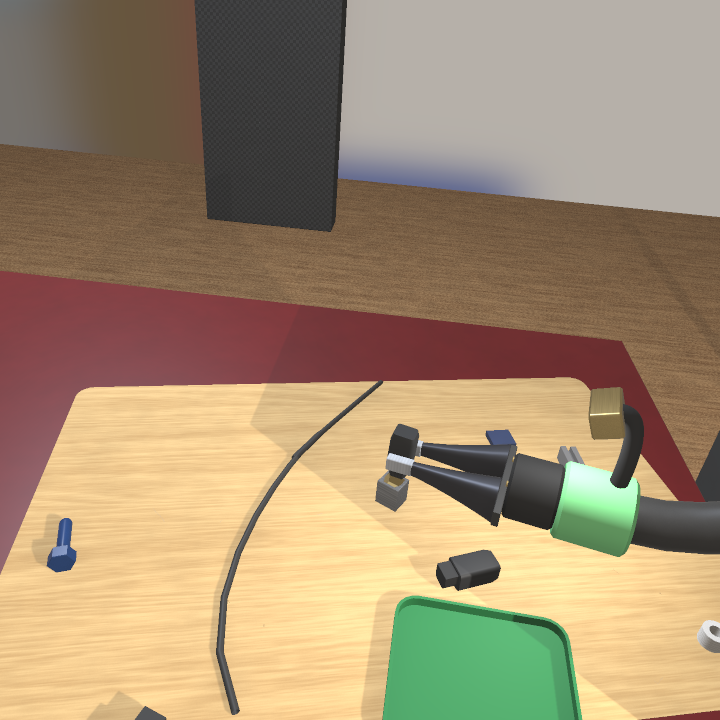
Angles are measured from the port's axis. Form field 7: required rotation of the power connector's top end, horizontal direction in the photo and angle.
Left, 2°

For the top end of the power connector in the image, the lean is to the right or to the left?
right

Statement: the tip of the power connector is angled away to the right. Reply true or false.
false

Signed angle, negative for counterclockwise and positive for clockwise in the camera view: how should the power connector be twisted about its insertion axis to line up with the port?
14°

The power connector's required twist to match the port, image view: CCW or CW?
CW

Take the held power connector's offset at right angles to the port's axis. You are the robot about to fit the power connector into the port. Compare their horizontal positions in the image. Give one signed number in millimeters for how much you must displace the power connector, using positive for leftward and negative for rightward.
+3.2 mm

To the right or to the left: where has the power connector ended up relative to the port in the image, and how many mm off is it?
To the right, 3.2 mm
